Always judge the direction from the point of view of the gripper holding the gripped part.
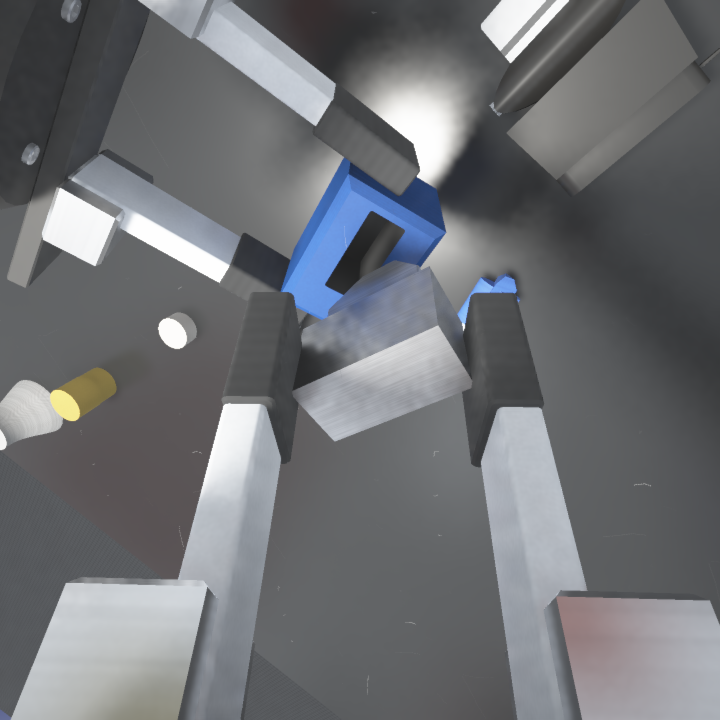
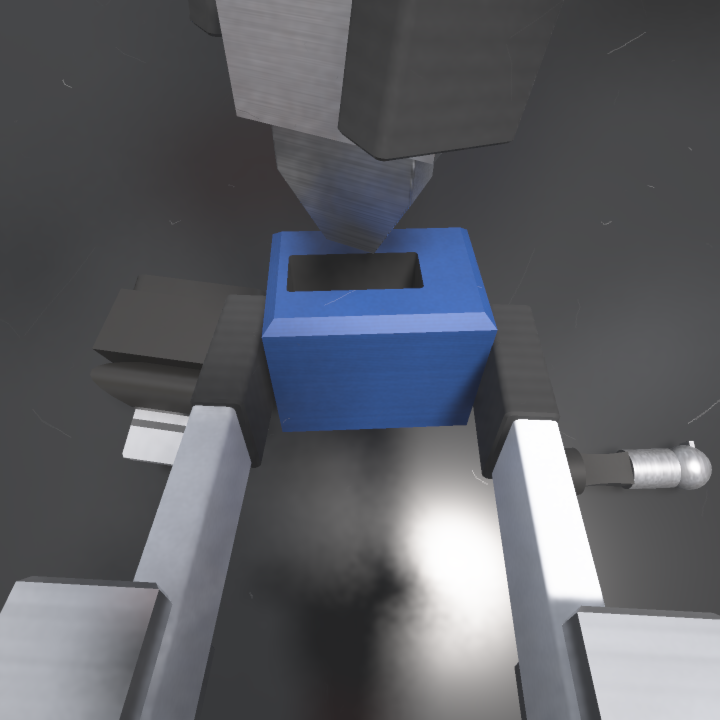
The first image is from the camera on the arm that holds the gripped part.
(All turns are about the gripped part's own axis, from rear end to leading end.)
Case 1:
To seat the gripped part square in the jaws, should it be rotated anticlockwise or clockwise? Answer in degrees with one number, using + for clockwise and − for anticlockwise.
+30

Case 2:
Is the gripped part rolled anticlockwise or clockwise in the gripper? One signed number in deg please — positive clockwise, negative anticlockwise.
-30
